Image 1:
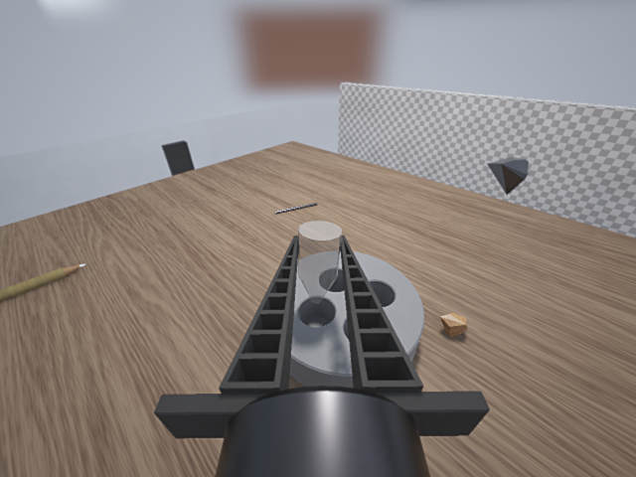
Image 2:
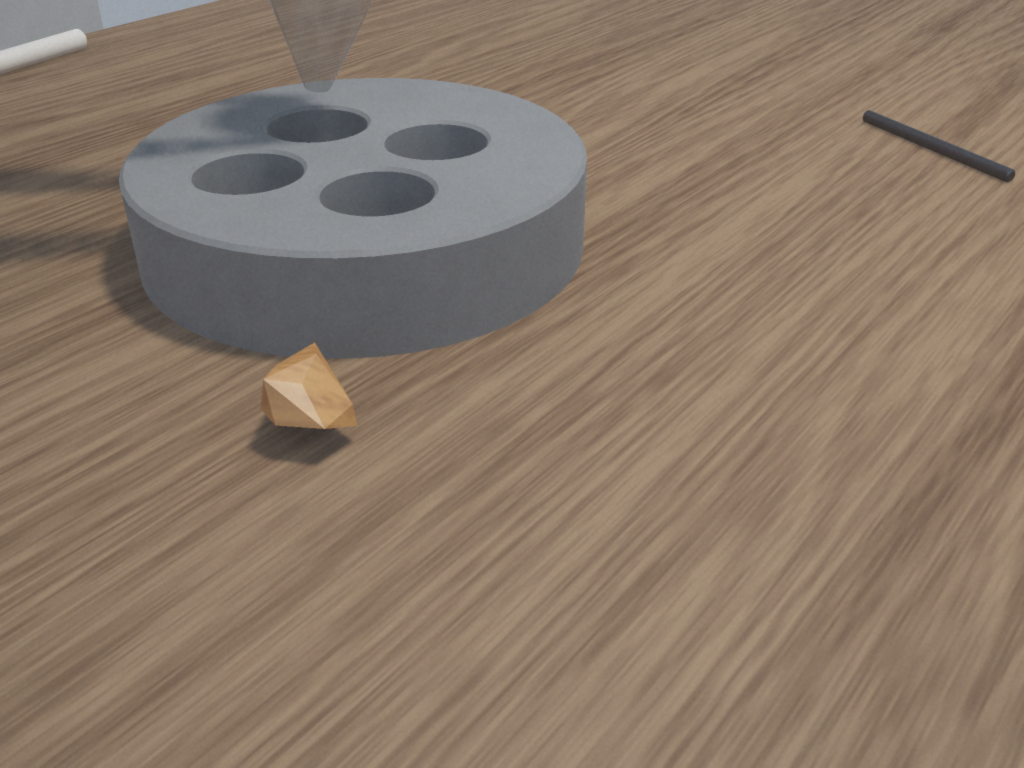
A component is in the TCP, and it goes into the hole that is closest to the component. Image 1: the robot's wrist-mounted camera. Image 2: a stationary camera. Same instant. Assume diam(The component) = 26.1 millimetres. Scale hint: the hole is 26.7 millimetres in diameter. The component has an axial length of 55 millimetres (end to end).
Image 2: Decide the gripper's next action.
Tilt the component's rear end 7° left and 4° away from the camera, pivoting on its leading end. Shift the component 1.0 mm left. Then guide it straight in.
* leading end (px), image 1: (316, 300)
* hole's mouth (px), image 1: (316, 310)
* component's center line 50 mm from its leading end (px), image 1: (319, 236)
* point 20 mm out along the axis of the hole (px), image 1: (316, 290)
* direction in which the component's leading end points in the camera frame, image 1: [-0.05, 0.88, 0.47]
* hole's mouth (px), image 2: (317, 123)
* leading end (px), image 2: (317, 87)
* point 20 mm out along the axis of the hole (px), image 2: (308, 47)
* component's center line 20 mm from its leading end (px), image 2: (319, 10)
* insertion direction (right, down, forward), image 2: [0.00, 0.83, 0.56]
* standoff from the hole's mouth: 9.5 mm
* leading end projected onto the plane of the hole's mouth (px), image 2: (321, 122)
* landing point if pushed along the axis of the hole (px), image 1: (316, 309)
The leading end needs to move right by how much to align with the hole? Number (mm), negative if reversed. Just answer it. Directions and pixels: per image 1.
+0.3
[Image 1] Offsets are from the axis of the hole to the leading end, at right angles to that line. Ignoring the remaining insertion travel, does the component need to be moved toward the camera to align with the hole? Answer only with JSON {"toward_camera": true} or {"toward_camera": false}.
{"toward_camera": true}
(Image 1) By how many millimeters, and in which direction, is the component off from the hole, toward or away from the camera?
1.0 mm away from the camera
